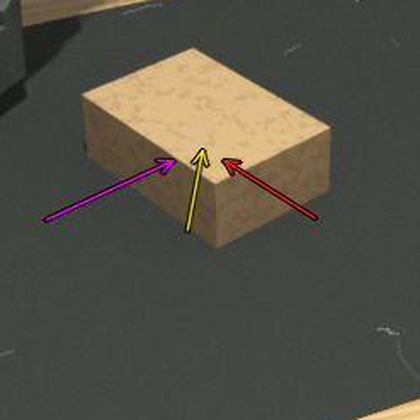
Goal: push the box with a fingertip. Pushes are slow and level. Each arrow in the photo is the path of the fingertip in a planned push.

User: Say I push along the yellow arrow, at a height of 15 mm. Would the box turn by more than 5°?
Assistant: Yes
